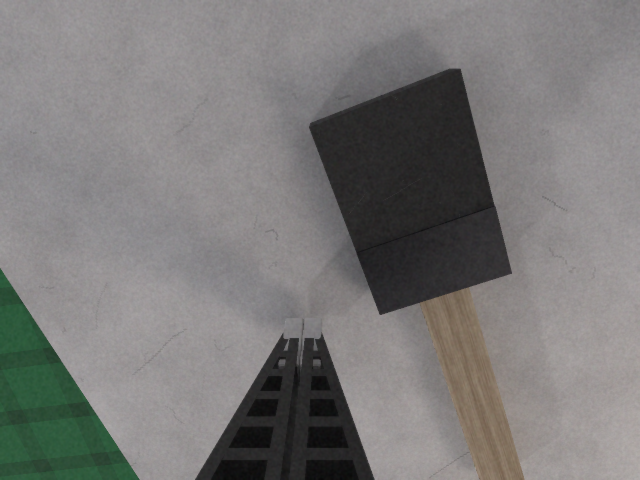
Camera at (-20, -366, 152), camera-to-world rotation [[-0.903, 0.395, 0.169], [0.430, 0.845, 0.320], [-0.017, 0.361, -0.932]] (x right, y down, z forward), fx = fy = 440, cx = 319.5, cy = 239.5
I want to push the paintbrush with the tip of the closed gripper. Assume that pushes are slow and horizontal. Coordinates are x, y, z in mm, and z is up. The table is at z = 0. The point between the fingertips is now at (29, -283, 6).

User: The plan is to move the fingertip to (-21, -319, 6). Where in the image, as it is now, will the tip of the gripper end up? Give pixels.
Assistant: (388, 198)

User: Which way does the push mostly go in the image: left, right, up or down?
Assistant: up

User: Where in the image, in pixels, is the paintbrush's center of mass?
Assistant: (439, 284)

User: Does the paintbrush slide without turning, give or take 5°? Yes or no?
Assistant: No

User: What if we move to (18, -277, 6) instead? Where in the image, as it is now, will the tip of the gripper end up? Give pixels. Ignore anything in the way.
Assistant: (335, 334)

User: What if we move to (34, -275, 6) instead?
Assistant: (300, 352)

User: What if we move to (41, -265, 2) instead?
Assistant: (296, 372)

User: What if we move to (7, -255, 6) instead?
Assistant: (382, 367)

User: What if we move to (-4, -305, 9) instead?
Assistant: (358, 257)
